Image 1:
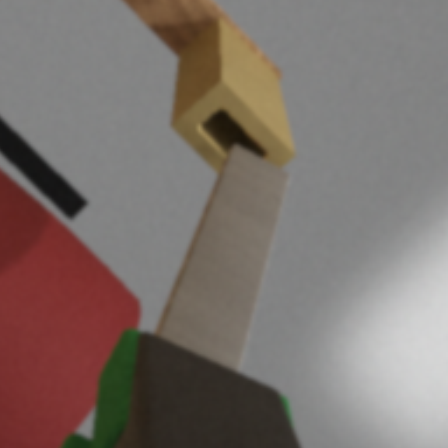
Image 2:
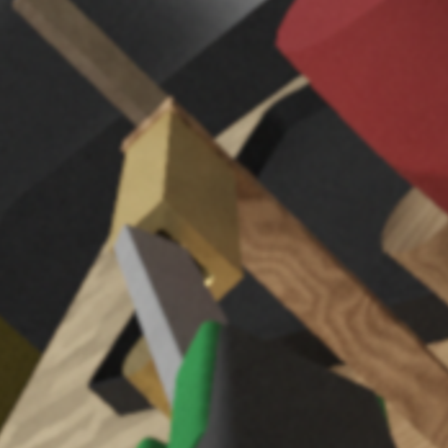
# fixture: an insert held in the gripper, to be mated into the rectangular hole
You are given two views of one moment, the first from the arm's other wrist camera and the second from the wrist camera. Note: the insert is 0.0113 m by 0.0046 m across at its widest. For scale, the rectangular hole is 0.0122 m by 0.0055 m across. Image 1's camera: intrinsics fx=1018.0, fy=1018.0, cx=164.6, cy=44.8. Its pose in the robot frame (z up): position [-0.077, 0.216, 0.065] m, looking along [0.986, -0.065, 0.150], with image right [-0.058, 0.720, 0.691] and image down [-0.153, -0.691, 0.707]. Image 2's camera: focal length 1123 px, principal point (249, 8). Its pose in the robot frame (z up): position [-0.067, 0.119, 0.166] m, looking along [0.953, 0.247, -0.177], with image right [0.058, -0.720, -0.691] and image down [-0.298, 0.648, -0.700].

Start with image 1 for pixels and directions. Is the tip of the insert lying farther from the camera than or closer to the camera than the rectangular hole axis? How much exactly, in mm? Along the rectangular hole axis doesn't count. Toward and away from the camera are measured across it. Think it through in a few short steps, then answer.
Image 1: tip at (256, 168), rectangular hole at (233, 141)
Image 2: tip at (150, 247), rectangular hole at (176, 263)
Let g be the gap along the axis, d the offset away from image 1's camera, and s the offset to the right in image 1
s ≈ 3.7 mm
In image 1 it looks 5.0 mm out along the axis: 0.34 g + 0.94 d - 0.03 s = 5.0
In image 2 it looks -2.3 mm out along the axis: 0.42 g - 0.9 d + 0.15 s = -2.3
Solving: g = 2.7 mm, d = 4.4 mm
Final answer: Farther, 4.4 mm

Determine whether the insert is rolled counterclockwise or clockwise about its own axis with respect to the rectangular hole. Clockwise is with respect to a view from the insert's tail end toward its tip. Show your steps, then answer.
Across its tip, its midline runs from (228, 152) to (285, 183)
Matched to the rectangular hole, that would run from (235, 145) to (278, 191)
So it's rolled about 20° counterclockwise
Final answer: Counterclockwise

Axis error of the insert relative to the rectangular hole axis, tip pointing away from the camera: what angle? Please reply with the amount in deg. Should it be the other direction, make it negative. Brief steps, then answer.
Tip at (256, 168)
50 mm back along its center line: (200, 338)
If it were straight, that would be at (274, 311)
The difference has a component of 26.1 px farther from the camera
At about 7.02 px/mm, that's 26.1 / 7.02 = 3.7 mm
Its tail end leans asin(3.7 / 50) = 4° that way, so its tip points closer to the camera
Final answer: -4
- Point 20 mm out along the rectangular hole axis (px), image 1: (236, 184)
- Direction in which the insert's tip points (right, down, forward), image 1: [0.23, -0.33, 0.91]
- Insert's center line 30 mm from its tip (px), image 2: (181, 316)
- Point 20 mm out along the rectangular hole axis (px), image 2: (173, 320)
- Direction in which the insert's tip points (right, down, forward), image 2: [-0.23, -0.11, 0.97]
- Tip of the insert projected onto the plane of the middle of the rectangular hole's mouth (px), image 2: (150, 240)
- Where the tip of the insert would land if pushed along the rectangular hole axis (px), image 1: (256, 162)
